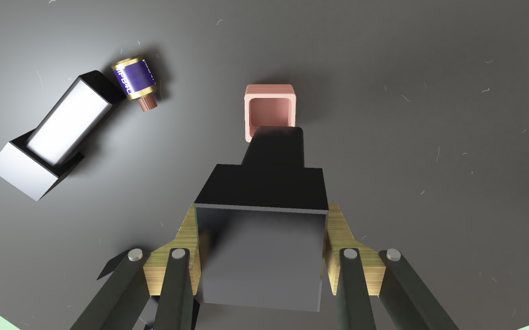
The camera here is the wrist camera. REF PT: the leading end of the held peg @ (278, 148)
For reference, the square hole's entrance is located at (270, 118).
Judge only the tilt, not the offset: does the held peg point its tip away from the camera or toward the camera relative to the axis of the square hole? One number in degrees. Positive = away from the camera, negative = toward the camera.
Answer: 2

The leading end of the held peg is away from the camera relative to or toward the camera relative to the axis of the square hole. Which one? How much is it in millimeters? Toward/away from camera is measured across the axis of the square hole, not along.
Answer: Away, 8.2 mm

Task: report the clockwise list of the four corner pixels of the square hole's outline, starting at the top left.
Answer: (248, 98), (292, 98), (290, 138), (249, 138)

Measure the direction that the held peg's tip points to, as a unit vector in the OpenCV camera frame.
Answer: [0.10, -0.40, 0.91]

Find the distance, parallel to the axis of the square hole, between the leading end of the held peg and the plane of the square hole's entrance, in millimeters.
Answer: Unclear from this far: probably 35 to 63 mm. A closer look would settle it.

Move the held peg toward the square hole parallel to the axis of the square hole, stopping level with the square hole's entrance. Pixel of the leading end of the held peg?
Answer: (276, 127)

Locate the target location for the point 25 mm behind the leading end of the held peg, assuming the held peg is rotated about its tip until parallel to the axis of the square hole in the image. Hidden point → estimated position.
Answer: (280, 163)

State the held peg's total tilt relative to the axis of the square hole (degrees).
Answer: 6°
